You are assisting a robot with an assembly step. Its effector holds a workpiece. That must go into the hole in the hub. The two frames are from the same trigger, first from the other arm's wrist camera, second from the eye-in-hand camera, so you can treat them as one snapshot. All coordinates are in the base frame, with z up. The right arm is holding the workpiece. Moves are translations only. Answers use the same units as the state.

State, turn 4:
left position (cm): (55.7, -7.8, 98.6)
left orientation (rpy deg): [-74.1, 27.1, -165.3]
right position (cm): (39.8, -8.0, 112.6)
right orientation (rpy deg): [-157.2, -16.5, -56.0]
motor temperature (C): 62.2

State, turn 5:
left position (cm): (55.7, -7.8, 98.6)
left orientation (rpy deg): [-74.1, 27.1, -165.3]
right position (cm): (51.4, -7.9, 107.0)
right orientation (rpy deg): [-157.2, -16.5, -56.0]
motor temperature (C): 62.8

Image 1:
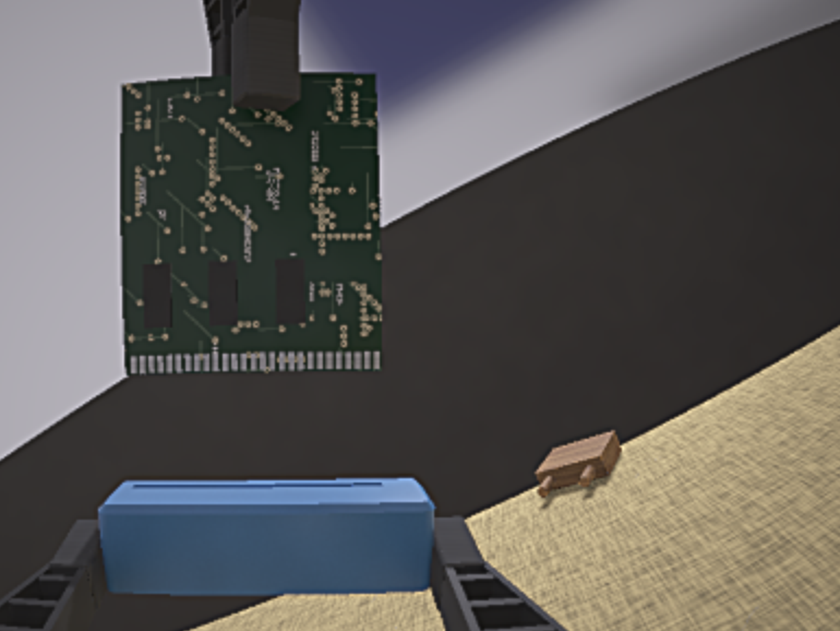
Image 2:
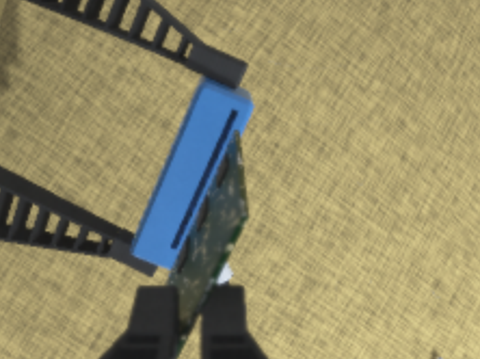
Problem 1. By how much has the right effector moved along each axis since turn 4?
(11.6, 0.1, -5.6)
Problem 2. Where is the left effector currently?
(55.7, -7.8, 98.6)
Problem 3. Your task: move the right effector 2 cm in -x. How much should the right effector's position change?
(-2.0, 0.0, 0.0)
